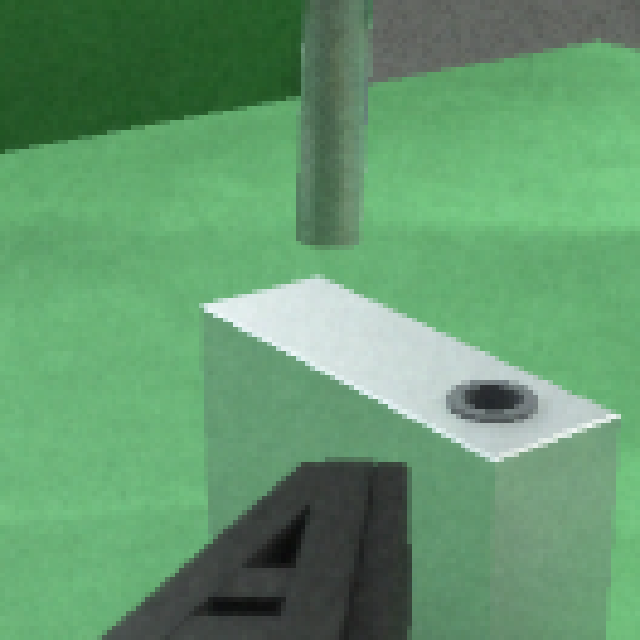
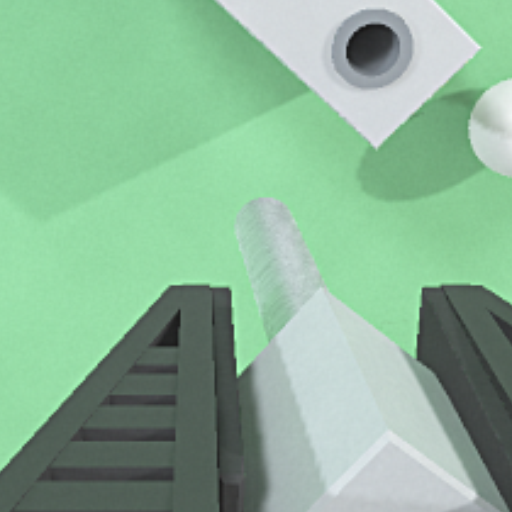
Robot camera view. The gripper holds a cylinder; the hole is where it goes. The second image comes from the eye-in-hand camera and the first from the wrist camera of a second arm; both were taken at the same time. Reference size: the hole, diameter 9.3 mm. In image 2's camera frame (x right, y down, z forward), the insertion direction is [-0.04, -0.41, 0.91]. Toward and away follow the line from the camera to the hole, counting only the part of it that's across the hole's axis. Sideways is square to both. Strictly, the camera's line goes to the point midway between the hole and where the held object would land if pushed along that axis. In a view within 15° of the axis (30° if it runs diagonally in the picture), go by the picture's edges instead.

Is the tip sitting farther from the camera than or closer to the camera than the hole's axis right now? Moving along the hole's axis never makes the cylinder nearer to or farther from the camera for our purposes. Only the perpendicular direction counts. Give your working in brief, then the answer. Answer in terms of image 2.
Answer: Image 2: tip at [264, 225], hole at [373, 50]
Image 1: tip at [328, 239], hole at [492, 397]
Let g be the gap along the axis, d the offset away from image 2's camera, and s the offset to the right in image 2
s ≈ -27.0 mm
In image 2 it looks 10.4 mm out along the axis: 0.33 g + 0.92 d + 0.23 s = 10.4
In image 1 it looks 20.4 mm out along the axis: 0.91 g - 0.38 d + 0.15 s = 20.4
Solving: g = 29.9 mm, d = 7.3 mm
Answer: Farther

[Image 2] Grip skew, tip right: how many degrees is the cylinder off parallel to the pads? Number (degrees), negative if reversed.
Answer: -4

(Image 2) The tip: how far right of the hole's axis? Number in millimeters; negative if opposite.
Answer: -27.0

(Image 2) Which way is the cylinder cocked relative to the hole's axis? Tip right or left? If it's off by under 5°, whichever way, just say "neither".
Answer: neither
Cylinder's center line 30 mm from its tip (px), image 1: [338, 13]
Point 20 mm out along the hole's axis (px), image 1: [497, 272]
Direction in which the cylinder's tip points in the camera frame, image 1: [-0.08, 0.95, 0.30]
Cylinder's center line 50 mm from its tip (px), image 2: [332, 401]
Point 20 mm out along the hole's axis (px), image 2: [400, 84]
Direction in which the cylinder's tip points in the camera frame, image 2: [-0.07, -0.33, 0.94]
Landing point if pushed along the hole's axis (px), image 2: [247, 153]
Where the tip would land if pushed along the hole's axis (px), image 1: [329, 440]
